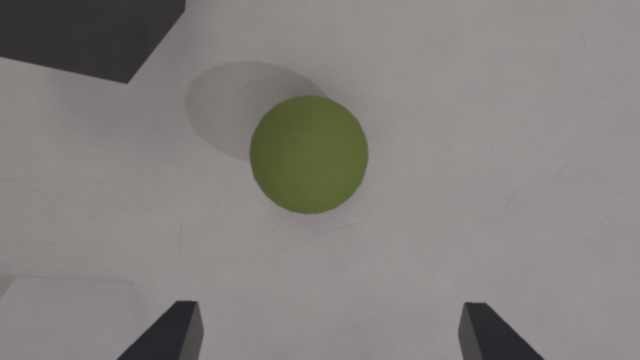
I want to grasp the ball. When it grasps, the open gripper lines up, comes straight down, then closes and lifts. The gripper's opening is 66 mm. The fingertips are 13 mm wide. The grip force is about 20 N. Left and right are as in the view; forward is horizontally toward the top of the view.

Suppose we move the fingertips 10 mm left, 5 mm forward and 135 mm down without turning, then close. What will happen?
The fingers miss it, and close on air.
